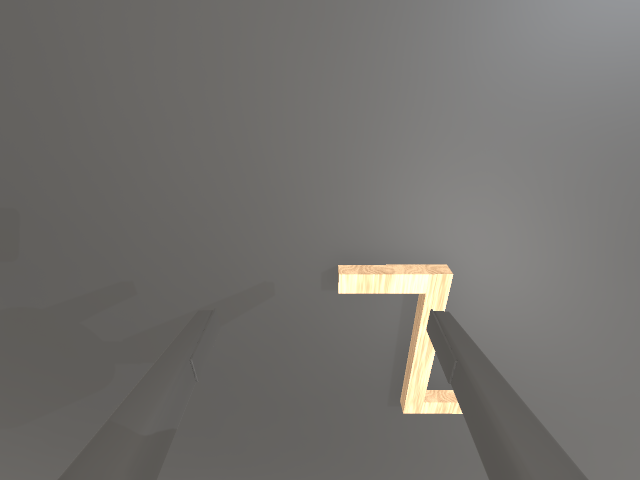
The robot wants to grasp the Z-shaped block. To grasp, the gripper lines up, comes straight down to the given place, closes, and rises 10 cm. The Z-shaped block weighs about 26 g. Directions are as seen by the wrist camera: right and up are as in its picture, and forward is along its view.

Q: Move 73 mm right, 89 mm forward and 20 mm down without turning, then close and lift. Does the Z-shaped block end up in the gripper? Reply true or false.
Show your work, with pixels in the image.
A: Open fingertips: [367, 314] and [487, 315]
Their height above the table: 8 mm
Way in: clear.
The fingers overlap it by 3 mm from their tips.
Width at the pads: 14 mm
Once gripped, the pads press on it head-on.
Weight: about 26 g
Center of mass: [422, 348], 34 mm horizontally from the middle of where it's gripped
The pads can hold that.
Answer: true

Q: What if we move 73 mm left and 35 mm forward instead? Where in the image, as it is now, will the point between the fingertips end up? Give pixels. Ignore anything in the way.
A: [179, 301]

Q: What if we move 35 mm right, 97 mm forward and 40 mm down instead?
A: [370, 339]
